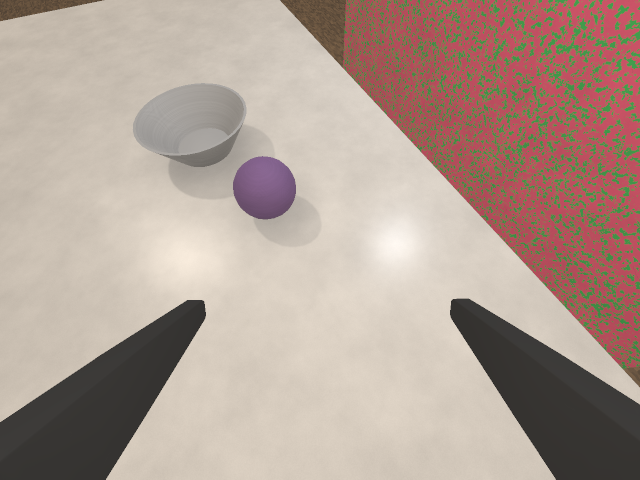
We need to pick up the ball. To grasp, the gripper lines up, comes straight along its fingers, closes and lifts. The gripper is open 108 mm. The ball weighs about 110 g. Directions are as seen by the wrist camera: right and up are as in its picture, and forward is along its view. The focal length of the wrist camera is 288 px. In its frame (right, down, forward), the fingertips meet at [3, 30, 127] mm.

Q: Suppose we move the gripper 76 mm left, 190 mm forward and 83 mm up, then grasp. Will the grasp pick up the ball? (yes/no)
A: yes

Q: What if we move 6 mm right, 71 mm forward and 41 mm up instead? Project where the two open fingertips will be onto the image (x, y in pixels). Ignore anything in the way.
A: [254, 223] and [411, 222]

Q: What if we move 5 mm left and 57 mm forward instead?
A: [232, 287] and [401, 286]

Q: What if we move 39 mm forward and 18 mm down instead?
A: [232, 324] and [419, 323]
